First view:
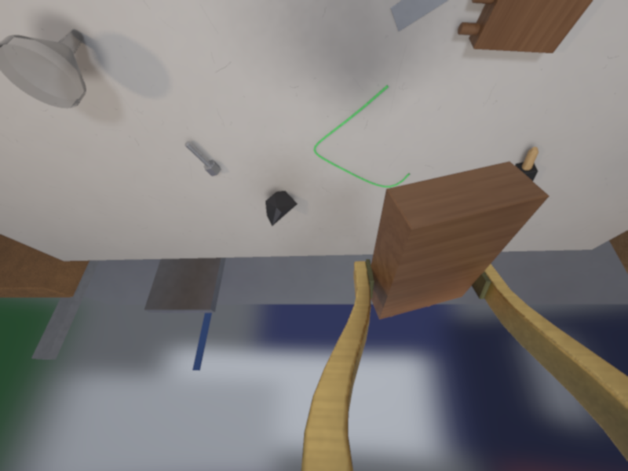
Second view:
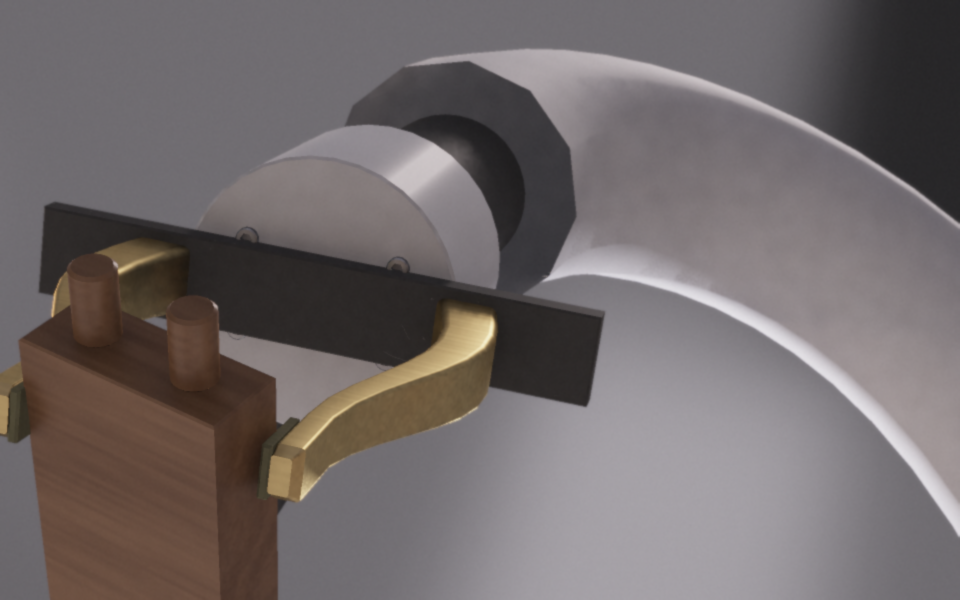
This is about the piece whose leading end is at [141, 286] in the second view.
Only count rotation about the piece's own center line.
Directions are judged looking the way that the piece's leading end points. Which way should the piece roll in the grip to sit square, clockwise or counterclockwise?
clockwise
